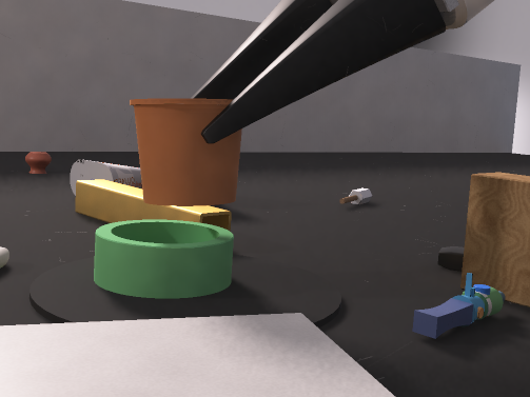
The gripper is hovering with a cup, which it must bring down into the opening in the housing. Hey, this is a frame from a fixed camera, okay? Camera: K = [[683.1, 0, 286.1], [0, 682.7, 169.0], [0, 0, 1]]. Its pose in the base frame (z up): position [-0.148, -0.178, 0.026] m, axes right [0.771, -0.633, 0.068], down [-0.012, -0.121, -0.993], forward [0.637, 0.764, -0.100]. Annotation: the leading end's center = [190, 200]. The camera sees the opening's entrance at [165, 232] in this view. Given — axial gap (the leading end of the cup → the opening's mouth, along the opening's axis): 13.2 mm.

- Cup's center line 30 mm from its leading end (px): [189, 125]
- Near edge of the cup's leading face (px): [190, 206]
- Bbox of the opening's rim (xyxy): [111, 221, 219, 243]
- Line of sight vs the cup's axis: 83.6°
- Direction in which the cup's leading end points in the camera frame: [0.00, 1.00, 0.07]
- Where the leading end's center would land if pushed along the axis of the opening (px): [188, 233]
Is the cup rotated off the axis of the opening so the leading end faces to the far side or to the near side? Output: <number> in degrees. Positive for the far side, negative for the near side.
-2.4
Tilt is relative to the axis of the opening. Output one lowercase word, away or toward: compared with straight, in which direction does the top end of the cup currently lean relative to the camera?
away
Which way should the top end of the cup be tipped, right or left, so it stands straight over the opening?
It should be tipped right.
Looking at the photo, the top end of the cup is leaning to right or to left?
left
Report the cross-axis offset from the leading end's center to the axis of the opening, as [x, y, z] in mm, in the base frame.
[-7.4, 5.1, 0.0]
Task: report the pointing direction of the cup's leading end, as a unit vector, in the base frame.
[0.03, -0.07, -1.00]
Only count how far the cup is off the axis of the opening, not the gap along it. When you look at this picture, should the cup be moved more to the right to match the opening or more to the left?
left
